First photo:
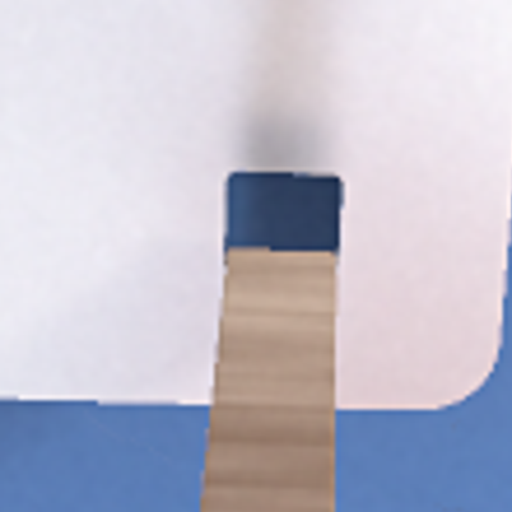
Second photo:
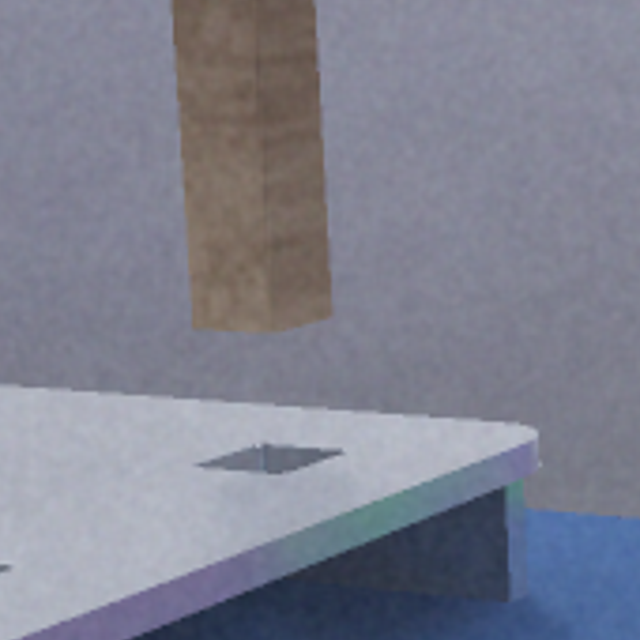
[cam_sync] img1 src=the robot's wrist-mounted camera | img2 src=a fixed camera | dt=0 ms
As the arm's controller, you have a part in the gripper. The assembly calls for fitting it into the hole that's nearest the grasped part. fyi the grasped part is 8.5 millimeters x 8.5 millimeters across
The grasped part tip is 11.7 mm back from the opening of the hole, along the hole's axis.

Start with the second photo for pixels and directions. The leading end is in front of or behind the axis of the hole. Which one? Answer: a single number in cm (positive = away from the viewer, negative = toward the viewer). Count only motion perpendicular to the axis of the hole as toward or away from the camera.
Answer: 0.00

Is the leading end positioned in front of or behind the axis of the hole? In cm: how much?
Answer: 0.00 cm

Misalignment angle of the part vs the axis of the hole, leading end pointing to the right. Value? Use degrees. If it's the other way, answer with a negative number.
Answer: 0
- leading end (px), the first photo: (280, 298)
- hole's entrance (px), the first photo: (282, 225)
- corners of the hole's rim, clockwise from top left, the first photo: (226, 171), (343, 175), (338, 277), (223, 273)
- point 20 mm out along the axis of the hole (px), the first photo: (277, 355)
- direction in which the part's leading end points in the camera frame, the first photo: [-0.03, -0.40, 0.92]
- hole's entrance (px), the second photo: (271, 458)
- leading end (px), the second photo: (263, 322)
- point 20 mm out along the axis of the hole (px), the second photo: (257, 225)
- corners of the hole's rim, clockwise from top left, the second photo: (188, 466), (260, 442), (351, 450), (282, 474)
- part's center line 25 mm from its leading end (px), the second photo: (245, 27)
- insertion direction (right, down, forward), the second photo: [0.02, 0.99, 0.14]
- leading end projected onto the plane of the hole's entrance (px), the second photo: (271, 457)
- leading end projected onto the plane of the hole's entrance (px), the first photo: (283, 225)
